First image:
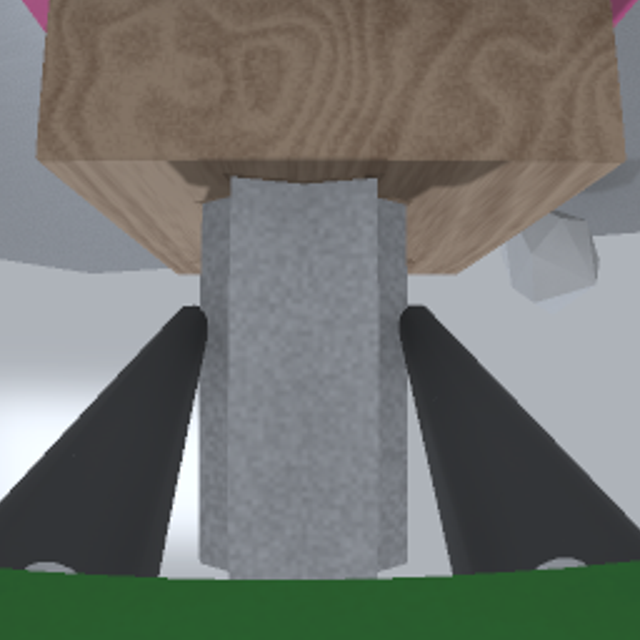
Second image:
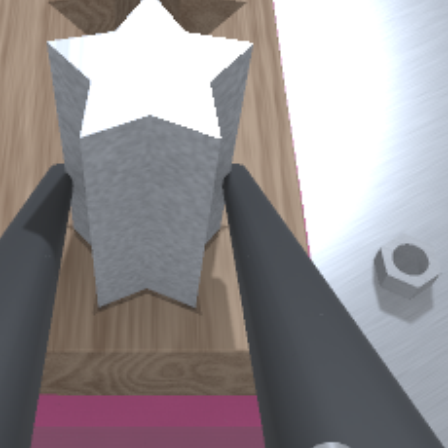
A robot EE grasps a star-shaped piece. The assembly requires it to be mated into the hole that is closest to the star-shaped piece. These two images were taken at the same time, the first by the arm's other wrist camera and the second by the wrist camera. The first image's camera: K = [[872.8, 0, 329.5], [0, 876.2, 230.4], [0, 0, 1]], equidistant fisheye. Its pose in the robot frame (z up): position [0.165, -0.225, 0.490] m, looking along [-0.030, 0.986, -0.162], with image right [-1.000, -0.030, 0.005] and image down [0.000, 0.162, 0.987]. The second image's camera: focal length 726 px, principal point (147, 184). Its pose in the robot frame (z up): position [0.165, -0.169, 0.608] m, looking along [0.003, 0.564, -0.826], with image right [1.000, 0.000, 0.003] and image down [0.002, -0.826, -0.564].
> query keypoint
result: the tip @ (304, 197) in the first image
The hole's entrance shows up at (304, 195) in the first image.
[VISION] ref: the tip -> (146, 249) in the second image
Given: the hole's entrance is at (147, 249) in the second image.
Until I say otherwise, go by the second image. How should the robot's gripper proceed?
It's lined up and straight, so push it straight in.
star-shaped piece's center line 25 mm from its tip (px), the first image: (303, 354)
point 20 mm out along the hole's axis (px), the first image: (304, 320)
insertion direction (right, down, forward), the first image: [-0.01, -0.99, 0.16]
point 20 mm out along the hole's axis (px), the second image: (147, 202)
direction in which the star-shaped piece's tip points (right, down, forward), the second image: [-0.01, 0.56, 0.83]
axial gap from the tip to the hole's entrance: 0.3 mm
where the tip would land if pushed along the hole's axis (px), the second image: (146, 249)
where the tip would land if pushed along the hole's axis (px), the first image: (304, 195)
